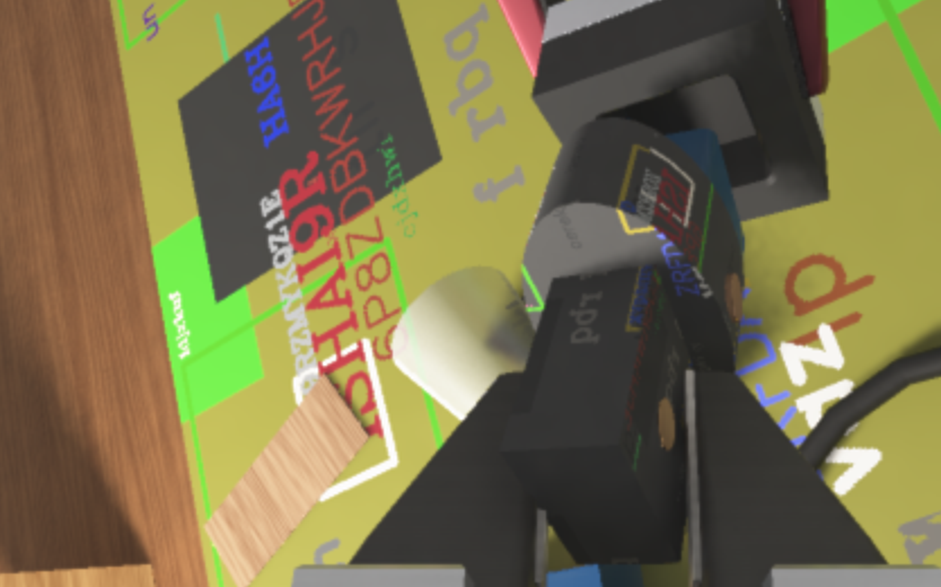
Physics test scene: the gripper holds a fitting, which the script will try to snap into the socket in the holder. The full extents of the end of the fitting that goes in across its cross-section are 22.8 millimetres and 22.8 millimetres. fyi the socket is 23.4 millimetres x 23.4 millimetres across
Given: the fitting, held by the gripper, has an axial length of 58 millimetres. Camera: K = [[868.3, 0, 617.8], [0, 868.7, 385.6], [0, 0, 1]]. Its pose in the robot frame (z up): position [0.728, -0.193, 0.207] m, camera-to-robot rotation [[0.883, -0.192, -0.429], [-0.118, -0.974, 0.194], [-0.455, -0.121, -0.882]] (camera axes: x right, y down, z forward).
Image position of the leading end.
[661, 196]

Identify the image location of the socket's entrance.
[687, 151]

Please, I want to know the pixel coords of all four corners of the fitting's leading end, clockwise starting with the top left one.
[575, 151], [712, 126], [743, 239], [618, 256]

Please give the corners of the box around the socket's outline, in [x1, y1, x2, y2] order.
[595, 76, 774, 213]

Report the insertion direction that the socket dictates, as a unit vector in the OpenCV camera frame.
[0.08, -0.84, 0.54]

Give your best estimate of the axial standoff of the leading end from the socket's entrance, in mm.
13.7 mm

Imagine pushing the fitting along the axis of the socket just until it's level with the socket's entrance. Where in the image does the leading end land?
[665, 137]

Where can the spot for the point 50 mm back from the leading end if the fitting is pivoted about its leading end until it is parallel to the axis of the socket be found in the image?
[642, 480]

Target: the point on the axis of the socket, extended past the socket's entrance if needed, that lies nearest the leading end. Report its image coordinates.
[684, 210]

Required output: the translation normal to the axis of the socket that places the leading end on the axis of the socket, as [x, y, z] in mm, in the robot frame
[2.1, -1.7, -3.8]

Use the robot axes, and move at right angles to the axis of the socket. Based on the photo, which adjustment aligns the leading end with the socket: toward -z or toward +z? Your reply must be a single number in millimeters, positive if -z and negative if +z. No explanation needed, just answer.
+3.8

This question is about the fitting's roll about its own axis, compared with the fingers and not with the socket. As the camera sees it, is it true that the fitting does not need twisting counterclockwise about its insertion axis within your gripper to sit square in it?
Yes

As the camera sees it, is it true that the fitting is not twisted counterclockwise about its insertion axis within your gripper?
No

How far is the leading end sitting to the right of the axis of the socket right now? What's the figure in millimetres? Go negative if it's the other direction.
-3.7

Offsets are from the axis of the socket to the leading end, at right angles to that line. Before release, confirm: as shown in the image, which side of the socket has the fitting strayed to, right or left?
Left

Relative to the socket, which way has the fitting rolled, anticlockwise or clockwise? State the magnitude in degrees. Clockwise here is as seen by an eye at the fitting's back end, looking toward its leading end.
clockwise, 6°

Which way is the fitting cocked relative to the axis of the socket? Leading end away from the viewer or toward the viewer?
away

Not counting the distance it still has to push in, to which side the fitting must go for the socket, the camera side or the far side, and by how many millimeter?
To the far side, 2.8 mm.

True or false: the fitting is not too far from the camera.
True

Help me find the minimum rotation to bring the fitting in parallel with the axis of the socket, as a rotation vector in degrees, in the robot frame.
[8, 1, 1]

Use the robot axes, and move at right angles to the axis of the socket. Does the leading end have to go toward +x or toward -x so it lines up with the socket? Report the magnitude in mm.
+x, 2.1 mm

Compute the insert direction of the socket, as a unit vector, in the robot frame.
[0.00, 0.91, -0.41]
